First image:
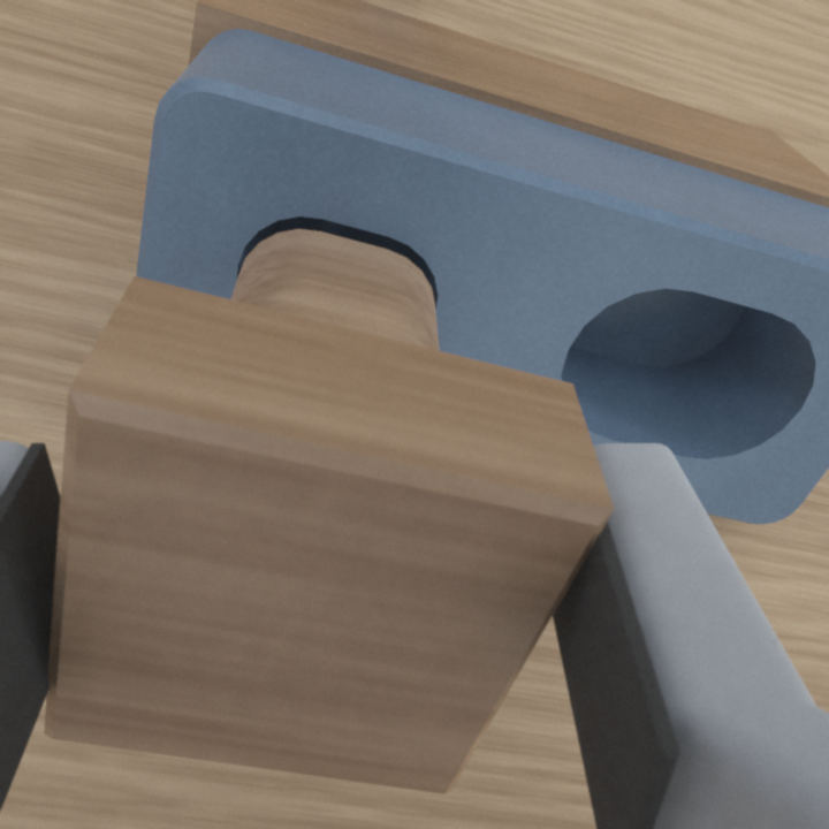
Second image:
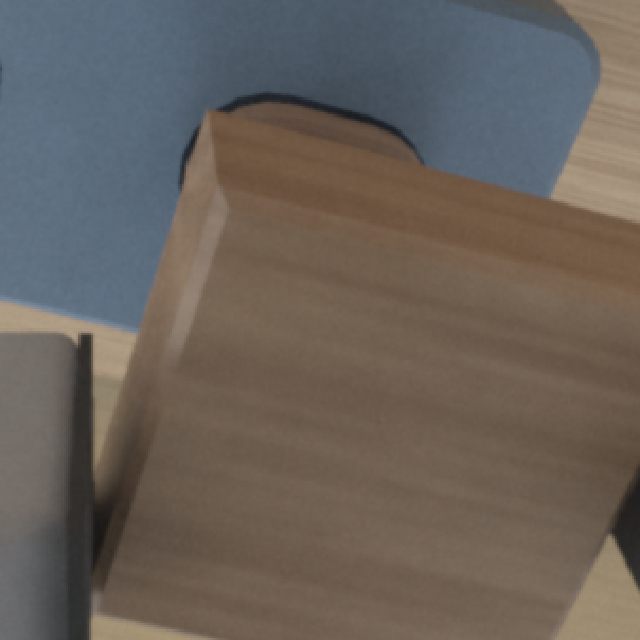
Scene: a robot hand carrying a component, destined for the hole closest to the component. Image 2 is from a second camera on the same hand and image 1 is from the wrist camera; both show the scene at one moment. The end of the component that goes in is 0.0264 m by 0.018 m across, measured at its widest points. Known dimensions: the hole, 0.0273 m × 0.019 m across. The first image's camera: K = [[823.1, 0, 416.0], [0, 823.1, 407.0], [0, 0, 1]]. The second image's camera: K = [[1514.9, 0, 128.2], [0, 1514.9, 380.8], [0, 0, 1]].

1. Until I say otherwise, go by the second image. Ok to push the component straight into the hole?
Yes. It's lined up and straight, so guide it straight in.
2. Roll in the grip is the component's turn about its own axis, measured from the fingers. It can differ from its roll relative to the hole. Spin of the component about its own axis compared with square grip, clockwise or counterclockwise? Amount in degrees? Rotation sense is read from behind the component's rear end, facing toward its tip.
Clockwise, 15.3°
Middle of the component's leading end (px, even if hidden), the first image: (337, 297)
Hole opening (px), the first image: (338, 291)
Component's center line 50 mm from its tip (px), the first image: (306, 571)
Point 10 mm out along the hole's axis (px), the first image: (334, 327)
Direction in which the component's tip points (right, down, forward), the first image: [-0.03, -0.57, 0.82]
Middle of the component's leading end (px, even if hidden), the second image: (305, 189)
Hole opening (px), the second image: (303, 187)
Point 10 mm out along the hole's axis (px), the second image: (313, 223)
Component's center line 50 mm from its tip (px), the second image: (371, 427)
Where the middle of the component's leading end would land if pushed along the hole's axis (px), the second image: (304, 185)
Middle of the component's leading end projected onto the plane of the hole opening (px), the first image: (338, 293)
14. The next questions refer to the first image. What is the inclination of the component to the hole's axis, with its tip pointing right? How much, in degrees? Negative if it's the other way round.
0.0
